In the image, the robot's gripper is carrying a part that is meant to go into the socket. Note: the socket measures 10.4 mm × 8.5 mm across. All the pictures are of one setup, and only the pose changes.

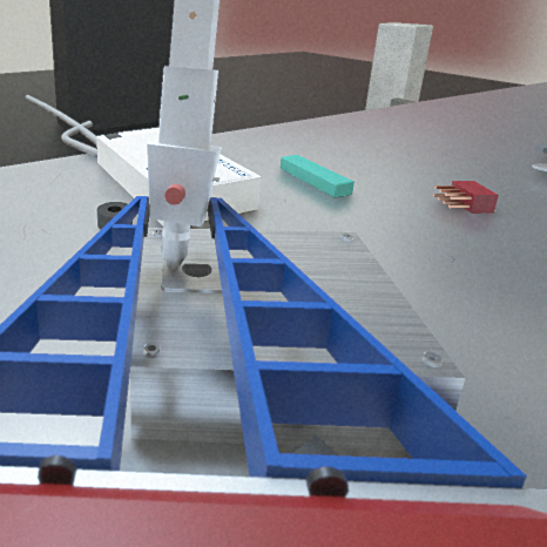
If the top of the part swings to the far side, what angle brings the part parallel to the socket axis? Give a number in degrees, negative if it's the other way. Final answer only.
-8.8
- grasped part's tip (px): (173, 267)

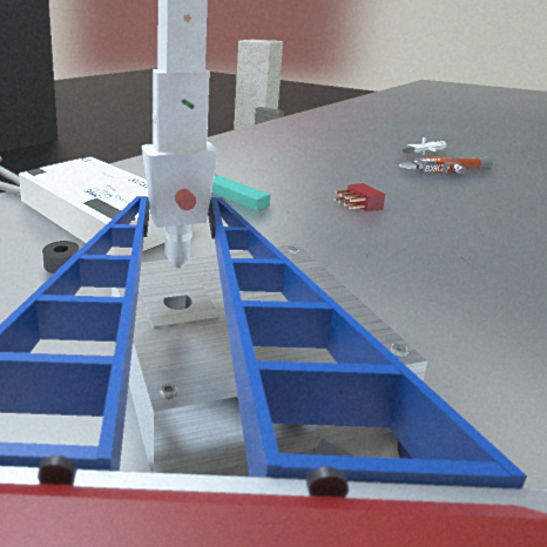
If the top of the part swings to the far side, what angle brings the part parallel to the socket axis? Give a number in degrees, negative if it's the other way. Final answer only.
0.0
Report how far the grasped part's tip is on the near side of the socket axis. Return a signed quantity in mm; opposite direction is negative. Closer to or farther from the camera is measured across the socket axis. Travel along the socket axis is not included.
-0.5
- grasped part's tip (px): (177, 265)

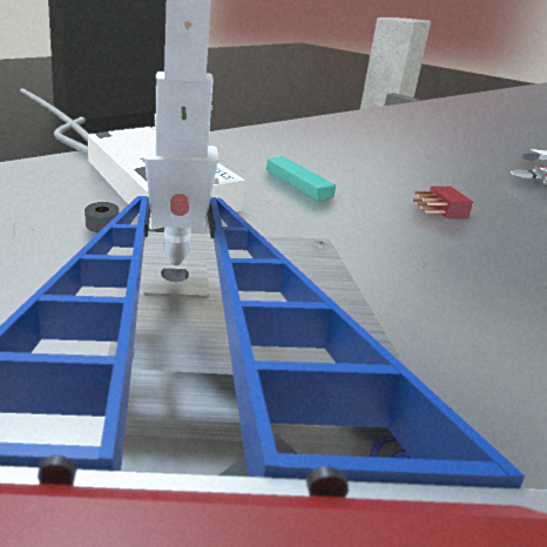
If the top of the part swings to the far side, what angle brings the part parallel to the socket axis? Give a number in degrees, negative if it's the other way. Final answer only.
+3.7
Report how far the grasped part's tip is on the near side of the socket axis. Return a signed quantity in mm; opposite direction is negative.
+1.4
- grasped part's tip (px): (176, 262)

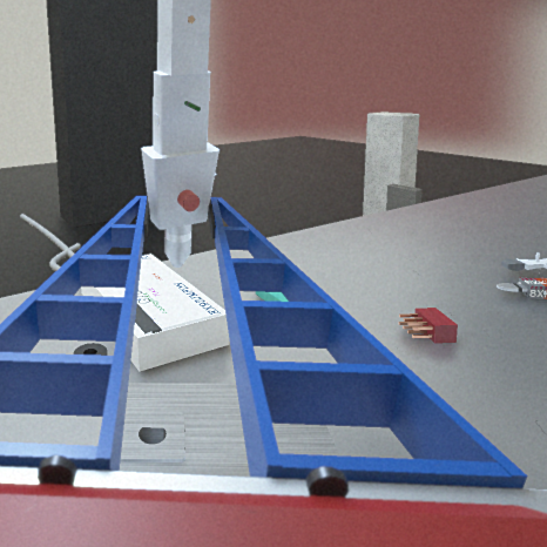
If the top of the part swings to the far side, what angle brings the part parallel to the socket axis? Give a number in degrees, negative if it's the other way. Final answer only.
+10.2
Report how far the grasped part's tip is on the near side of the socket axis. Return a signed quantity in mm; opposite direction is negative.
-2.5
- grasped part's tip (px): (177, 264)

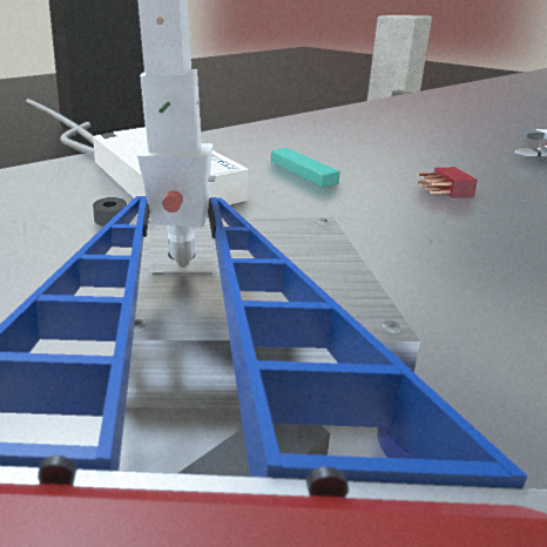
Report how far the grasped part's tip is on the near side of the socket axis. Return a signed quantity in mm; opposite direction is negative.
+9.7
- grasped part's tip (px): (183, 264)

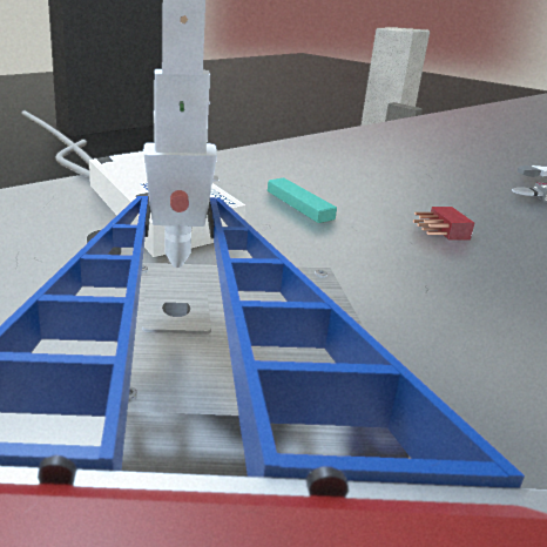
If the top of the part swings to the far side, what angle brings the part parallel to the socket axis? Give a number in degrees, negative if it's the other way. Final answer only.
0.0
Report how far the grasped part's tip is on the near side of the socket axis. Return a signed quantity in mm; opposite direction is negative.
0.0
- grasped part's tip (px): (177, 264)

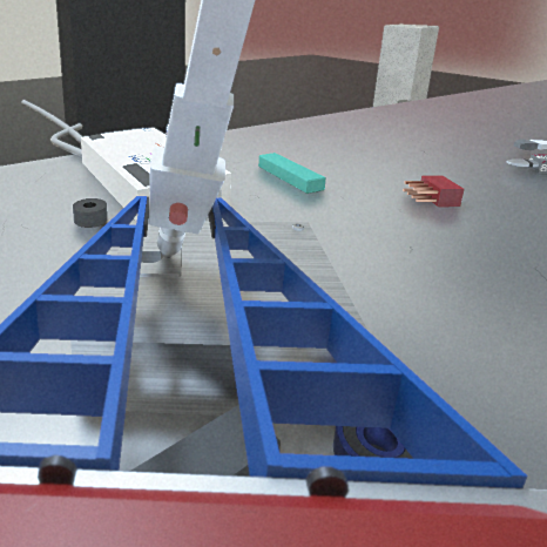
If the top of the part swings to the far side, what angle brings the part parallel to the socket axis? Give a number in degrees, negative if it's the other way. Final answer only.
+19.0
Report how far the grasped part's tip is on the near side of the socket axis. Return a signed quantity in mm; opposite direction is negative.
+0.4
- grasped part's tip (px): (167, 254)

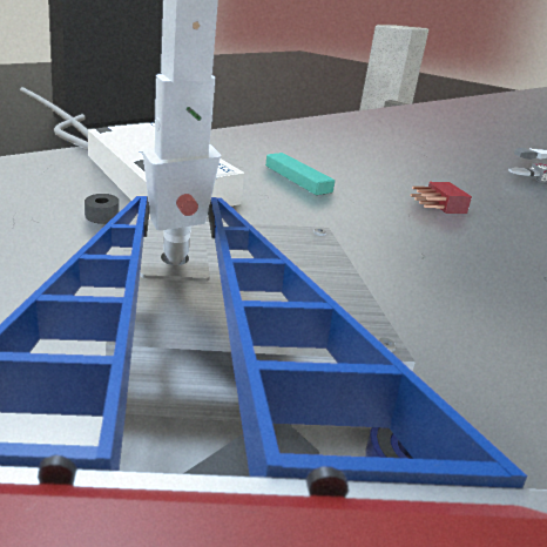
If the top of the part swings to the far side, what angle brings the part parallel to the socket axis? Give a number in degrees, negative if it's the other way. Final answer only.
+5.0
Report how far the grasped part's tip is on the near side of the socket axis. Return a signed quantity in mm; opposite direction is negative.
+3.5
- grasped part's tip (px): (175, 262)
